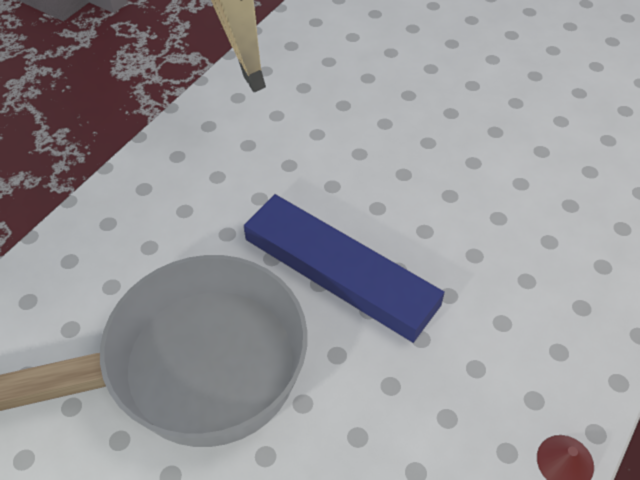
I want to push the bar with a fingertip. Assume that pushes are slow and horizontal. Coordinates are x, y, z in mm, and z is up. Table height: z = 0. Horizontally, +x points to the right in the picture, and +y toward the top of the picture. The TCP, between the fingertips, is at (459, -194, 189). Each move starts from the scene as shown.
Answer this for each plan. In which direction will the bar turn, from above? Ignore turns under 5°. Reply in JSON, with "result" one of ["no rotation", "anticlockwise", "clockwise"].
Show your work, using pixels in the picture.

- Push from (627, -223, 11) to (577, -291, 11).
Center of mass: (340, 264)
Path: (467, 264) to (414, 335)
Looking along the push, its line passes 87 mm left of the center of mass.
Pushing on the left turns it clockwise.
Answer: {"result": "clockwise"}

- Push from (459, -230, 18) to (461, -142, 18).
Center of mass: (340, 264)
Path: (268, 267) to (274, 187)
Looking along the push, its line passes 61 mm left of the center of mass.
Pushing on the left turns it clockwise.
Answer: {"result": "clockwise"}
